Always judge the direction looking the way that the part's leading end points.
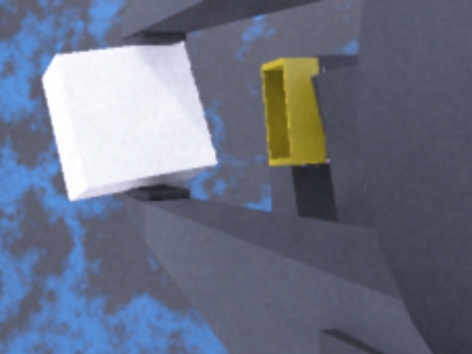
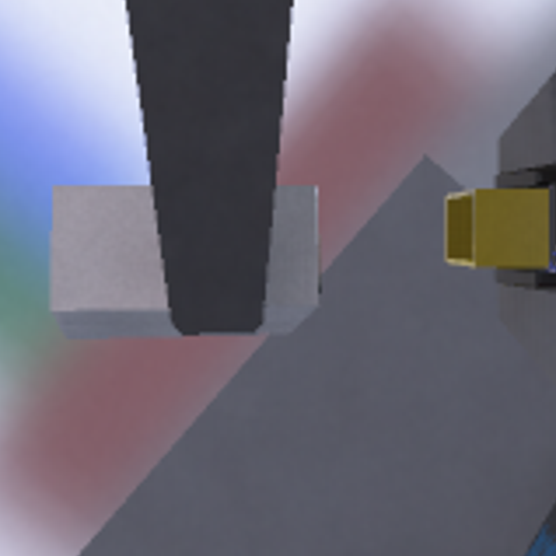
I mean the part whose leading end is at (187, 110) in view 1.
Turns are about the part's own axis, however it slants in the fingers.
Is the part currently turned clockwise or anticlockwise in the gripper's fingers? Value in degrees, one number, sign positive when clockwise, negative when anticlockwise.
-16.9
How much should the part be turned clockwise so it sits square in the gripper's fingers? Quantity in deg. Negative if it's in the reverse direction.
16.9
